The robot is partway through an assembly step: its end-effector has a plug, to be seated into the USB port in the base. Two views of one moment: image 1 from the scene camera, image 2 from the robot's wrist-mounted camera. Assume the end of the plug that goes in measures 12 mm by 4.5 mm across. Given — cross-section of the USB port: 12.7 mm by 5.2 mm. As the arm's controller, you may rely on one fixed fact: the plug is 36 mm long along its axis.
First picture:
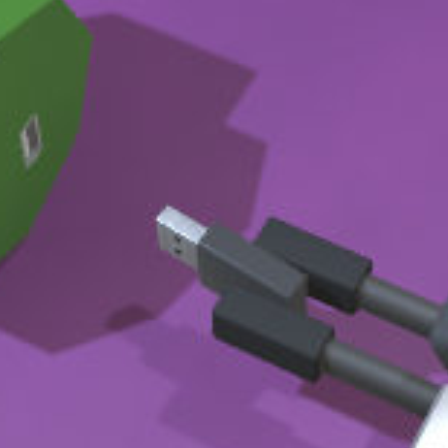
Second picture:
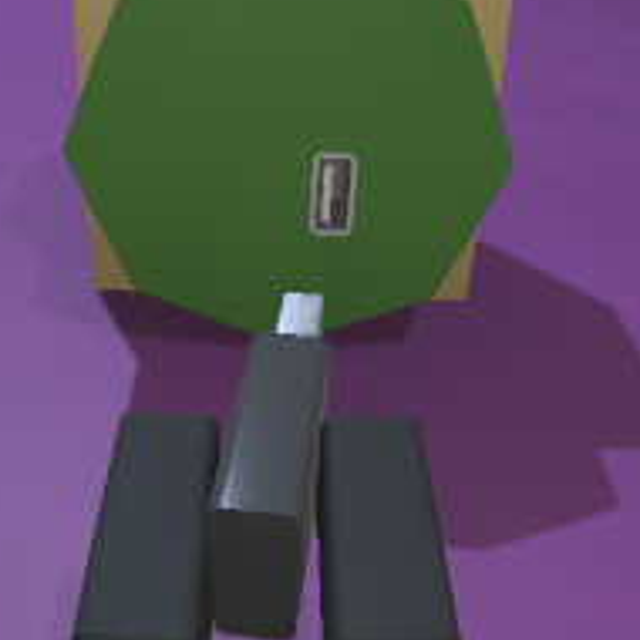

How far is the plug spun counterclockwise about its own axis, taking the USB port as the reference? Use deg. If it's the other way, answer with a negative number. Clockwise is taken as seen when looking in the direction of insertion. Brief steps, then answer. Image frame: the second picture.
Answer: Across its tip, its midline runs from (283,334) to (321,337)
Matched to the USB port, that would run from (283,334) to (321,338)
So it's rolled about 1° counterclockwise
Answer: 1

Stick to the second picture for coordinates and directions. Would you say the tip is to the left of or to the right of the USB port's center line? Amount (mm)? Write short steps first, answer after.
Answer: Tip at (302,336), USB port at (333,195)
Gap along the axis ≈ 37.5 mm
Pushed straight in, it lands at (296,197)
Its miss has a component of 36.6 px left
Scale that way ≈ 6.32 px/mm
Offset = 36.6 / 6.32 = 5.8 mm
Answer: 5.8 mm left

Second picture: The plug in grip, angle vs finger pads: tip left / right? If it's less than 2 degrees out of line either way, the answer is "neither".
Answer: right

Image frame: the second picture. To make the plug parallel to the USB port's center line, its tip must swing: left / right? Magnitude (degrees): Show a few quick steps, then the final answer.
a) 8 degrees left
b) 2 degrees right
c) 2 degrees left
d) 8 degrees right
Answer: Tip at (302,336)
30 mm back along its center line: (264,529)
If it were straight, that would be at (310,533)
The difference has a component of 45.0 px left
At about 11.39 px/mm, that's 45.0 / 11.39 = 4.0 mm
Its back end leans asin(4.0 / 30) = 8° that way, so its tip points right
Answer: a
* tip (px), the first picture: (163,226)
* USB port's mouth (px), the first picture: (31,141)
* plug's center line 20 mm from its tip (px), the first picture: (236,270)
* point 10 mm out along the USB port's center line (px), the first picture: (69,158)
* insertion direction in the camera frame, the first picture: [-0.89, -0.39, 0.25]
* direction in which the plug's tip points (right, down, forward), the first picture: [-0.82, -0.48, 0.32]
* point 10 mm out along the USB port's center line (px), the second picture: (337,224)
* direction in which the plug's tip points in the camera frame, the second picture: [0.14, -0.50, 0.86]
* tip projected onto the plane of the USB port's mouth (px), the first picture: (18,161)

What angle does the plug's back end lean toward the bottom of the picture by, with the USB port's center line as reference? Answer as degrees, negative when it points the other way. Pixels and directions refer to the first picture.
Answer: 7

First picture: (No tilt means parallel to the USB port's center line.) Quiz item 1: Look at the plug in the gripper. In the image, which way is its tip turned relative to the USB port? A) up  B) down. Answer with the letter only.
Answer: A
